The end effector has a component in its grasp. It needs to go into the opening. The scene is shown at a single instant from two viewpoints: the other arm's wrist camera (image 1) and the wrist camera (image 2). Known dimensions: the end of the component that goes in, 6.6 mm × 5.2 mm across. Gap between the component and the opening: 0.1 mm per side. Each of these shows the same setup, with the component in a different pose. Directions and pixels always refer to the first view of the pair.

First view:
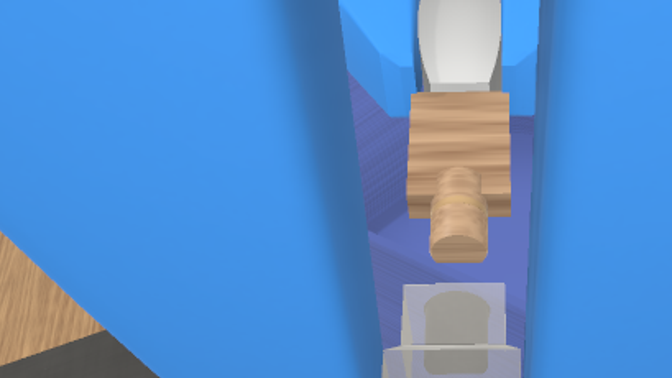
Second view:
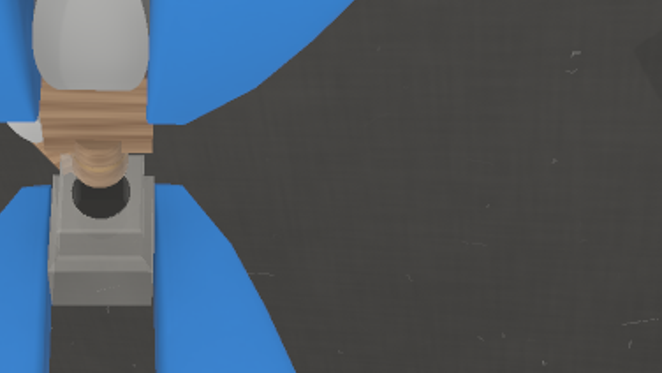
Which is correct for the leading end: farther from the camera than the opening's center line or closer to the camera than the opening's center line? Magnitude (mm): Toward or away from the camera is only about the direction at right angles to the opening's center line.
0 mm
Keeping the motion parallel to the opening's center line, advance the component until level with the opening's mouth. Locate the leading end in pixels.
(457, 310)
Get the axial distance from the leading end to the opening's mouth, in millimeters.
8 mm

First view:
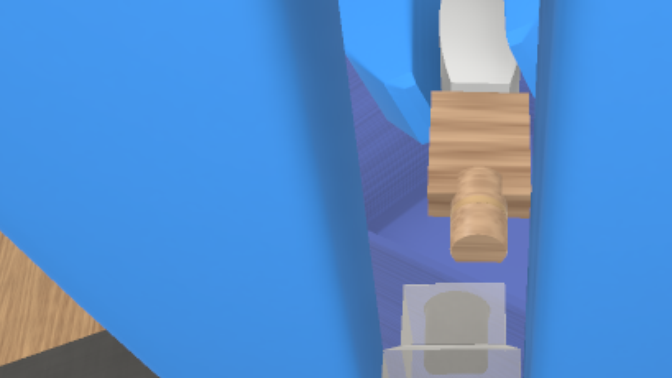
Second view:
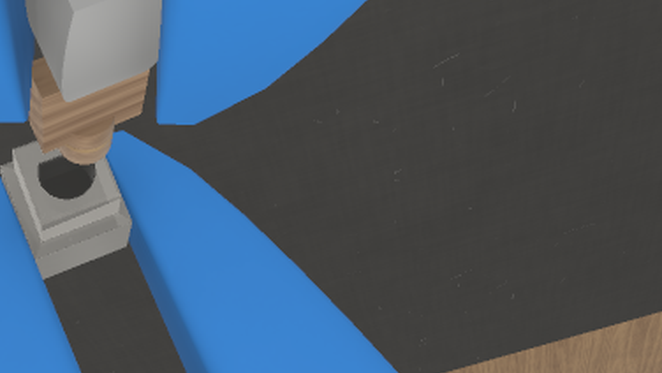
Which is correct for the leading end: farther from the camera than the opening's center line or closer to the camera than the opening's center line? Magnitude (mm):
0 mm
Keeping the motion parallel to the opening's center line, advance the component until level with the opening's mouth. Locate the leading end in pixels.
(478, 313)
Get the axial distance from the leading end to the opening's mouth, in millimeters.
8 mm

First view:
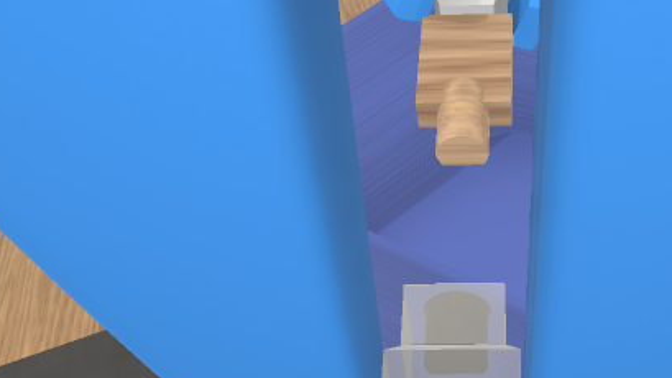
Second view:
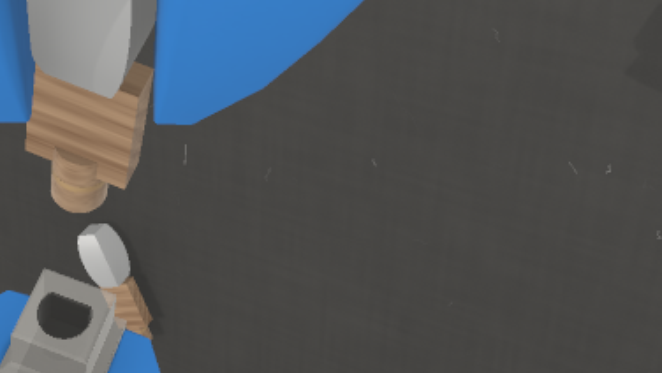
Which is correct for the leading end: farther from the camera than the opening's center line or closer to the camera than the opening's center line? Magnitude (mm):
Farther, 3 mm
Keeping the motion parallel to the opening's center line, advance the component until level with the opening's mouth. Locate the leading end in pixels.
(458, 324)
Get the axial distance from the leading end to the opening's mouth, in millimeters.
26 mm

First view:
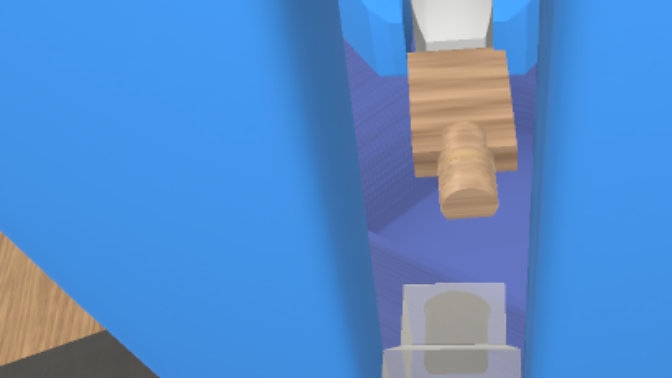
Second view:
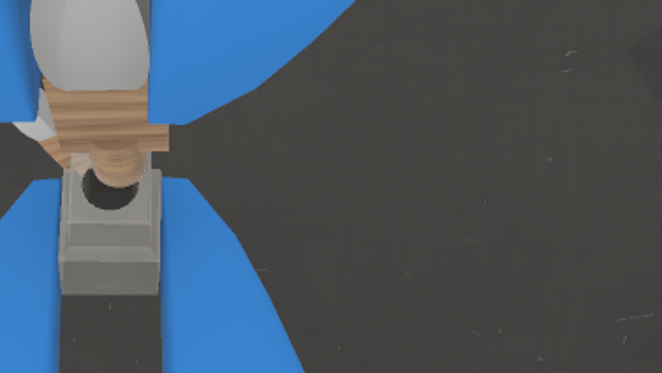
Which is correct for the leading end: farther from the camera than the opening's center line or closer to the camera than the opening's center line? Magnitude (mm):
Closer, 3 mm
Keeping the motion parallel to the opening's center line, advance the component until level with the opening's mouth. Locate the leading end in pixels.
(468, 294)
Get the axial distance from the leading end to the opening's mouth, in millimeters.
12 mm
